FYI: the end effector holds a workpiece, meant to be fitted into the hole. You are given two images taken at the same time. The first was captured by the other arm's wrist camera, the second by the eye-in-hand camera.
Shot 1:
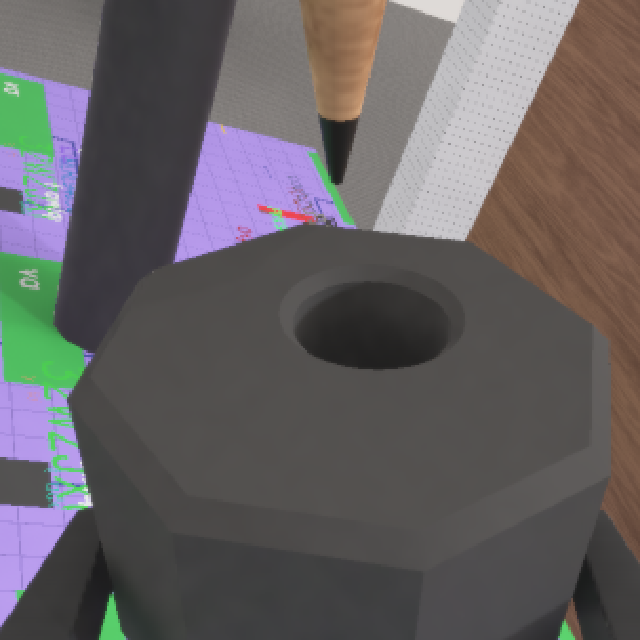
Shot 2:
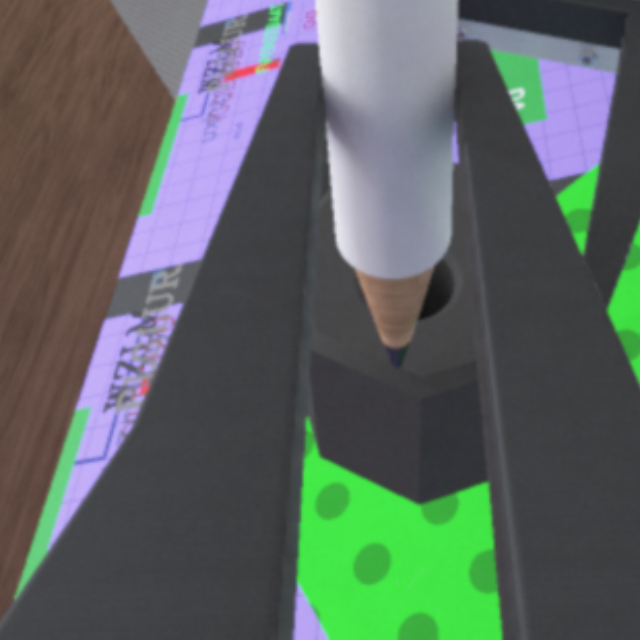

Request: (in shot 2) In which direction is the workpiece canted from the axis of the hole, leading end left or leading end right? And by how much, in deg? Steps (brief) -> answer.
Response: Leading end at (397, 364)
50 mm back along its center line: (389, 106)
If it were straight, that would be at (394, 106)
The difference has a component of 4.4 px left
At about 8.97 px/mm, that's 4.4 / 8.97 = 0.5 mm
Its rear end leans asin(0.5 / 50) = 1° that way, so its leading end points right
Answer: Right, 1°

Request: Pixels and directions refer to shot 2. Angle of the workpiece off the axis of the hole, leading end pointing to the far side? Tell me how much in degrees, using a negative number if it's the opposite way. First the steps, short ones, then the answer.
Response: If it were straight, the workpiece would be seen about 33° from end-on
It's seen about 33° from end-on
Its rear end leans 33 - 33 = 0°
Answer: 0

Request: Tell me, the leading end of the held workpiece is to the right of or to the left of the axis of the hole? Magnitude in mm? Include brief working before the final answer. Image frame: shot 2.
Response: Leading end at (397, 364), hole at (408, 278)
Gap along the axis ≈ 4.0 mm
Pushed straight in, it lands at (397, 379)
Its miss has a component of 11.4 px left
Scale that way ≈ 6.4 px/mm
Offset = 11.4 / 6.4 = 1.8 mm
Answer: Left, 1.8 mm

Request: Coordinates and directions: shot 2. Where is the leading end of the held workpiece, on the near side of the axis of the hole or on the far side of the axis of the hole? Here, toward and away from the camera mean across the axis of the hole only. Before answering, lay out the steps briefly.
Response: Shot 2: leading end at (397, 364), hole at (408, 278)
Shot 1: leading end at (336, 181), hole at (372, 313)
Let g be the gap along the axis, d the offset away from shot 2's camera, and s the offset to the right in shot 2
s ≈ -1.8 mm
In shot 2 it looks -12.3 mm out along the axis: 0.62 g + 0.78 d + 0.01 s = -12.3
In shot 1 it looks 13.3 mm out along the axis: 0.84 g - 0.51 d - 0.18 s = 13.3
Solving: g = 4.0 mm, d = -18.9 mm
Answer: Near side
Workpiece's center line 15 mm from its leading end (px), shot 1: (341, 25)
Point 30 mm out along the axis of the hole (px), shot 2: (408, 145)
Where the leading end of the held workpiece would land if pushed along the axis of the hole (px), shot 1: (335, 216)

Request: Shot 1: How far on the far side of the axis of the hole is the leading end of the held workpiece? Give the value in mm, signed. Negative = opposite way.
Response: 18.4

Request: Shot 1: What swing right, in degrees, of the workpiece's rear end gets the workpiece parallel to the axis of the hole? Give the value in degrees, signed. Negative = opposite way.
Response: -1

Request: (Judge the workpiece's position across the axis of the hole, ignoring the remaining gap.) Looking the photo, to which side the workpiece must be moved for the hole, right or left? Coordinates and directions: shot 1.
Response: Right

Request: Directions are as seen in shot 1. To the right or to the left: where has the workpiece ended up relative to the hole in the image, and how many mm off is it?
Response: To the left, 4.1 mm
